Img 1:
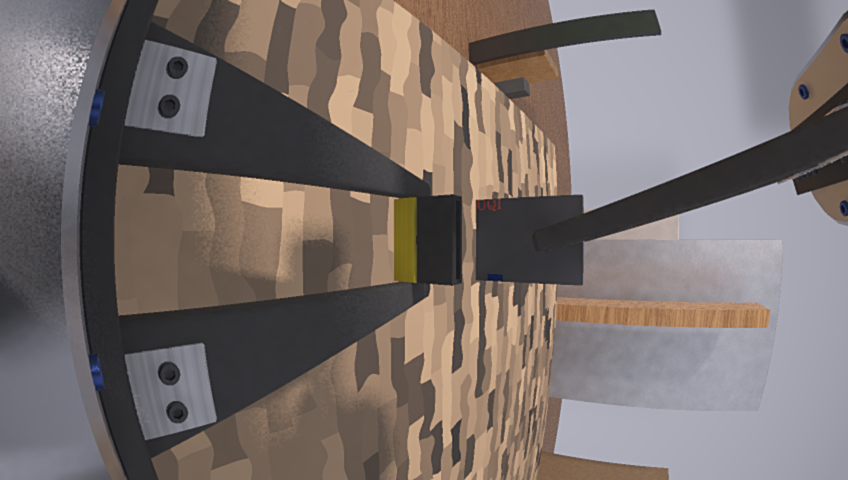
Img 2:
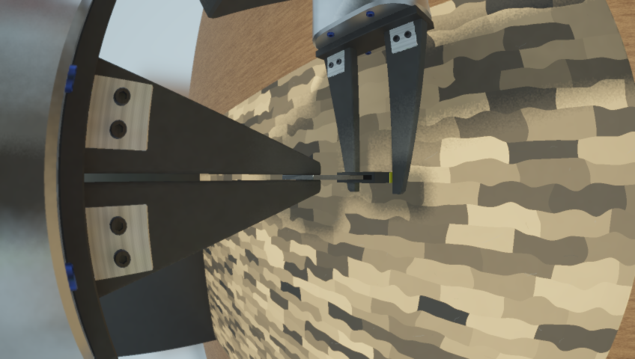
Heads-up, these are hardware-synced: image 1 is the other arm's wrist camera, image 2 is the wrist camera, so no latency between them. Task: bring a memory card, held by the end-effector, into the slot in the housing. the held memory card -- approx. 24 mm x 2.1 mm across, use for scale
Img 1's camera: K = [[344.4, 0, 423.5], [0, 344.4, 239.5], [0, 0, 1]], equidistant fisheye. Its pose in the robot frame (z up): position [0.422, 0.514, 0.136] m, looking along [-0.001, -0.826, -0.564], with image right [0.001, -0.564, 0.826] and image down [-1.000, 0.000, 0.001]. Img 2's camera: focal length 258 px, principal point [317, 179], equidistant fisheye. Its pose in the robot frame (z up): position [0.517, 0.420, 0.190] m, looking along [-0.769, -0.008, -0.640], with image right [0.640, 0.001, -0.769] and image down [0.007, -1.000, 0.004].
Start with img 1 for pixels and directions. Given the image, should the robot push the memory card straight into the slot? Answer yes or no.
Yes. It's lined up and straight, so slide it straight in.

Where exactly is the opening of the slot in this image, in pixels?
[458, 240]

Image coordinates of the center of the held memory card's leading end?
[477, 239]

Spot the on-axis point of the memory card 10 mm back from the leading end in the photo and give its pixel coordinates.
[508, 239]

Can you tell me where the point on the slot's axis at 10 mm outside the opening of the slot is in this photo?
[487, 240]

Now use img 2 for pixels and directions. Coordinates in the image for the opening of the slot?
[354, 177]

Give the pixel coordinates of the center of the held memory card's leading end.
[345, 177]

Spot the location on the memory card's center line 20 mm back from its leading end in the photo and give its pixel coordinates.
[316, 177]

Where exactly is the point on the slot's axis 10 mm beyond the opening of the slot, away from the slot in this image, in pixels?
[341, 177]

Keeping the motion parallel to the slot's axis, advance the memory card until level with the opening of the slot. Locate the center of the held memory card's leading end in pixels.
[354, 177]

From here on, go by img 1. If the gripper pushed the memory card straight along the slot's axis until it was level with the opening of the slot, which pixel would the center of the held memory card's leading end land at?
[458, 239]
